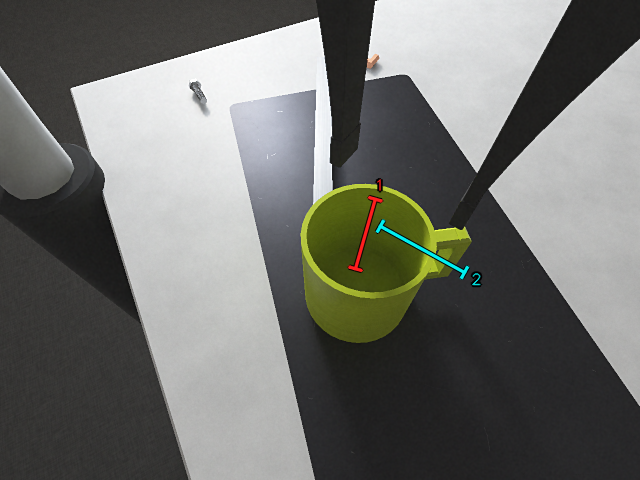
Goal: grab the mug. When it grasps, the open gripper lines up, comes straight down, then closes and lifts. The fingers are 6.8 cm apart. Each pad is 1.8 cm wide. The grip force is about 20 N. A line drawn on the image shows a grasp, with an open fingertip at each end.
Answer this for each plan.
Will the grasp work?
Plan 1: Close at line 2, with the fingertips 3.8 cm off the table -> No.
